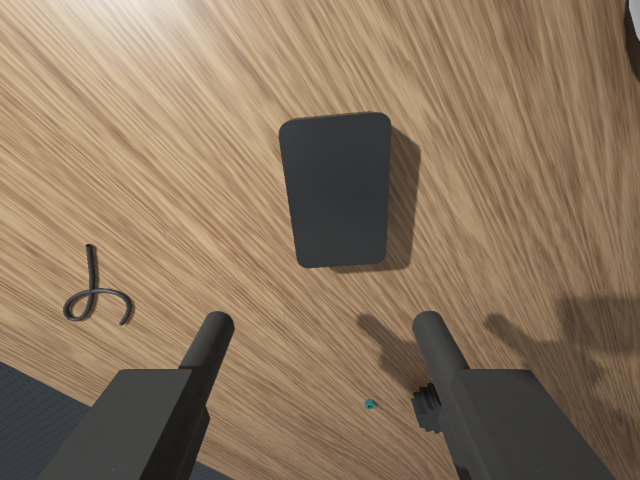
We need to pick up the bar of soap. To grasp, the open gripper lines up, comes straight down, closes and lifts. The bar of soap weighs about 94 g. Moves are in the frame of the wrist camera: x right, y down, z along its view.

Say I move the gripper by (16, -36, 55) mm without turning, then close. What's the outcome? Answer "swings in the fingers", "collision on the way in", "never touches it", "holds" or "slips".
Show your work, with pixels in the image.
Open fingertips: (288, 238) and (406, 237)
Their height above the table: 14 mm
Way in: clear.
The fingers overlap it by 11 mm from their tips.
Width at the pads: 55 mm
Once gripped, the pads press on it about 5° from head-on.
Weight: about 94 g
Center of mass: (337, 194), 28 mm horizontally from the middle of where it's gripped
The pads can hold that.
Answer: holds
